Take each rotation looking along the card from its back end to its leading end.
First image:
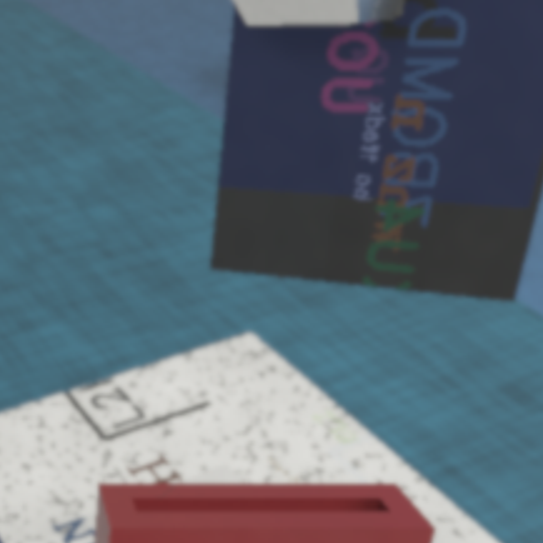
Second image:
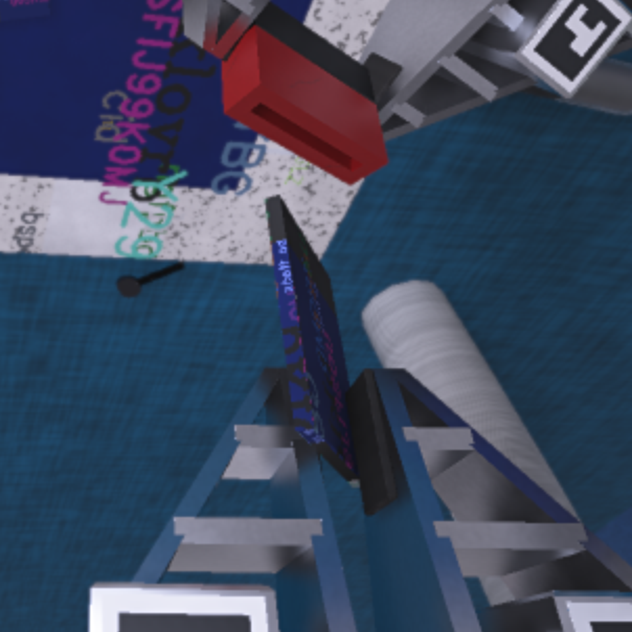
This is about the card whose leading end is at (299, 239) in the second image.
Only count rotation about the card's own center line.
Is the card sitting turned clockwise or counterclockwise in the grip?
Counterclockwise
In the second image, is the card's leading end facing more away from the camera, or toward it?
Away
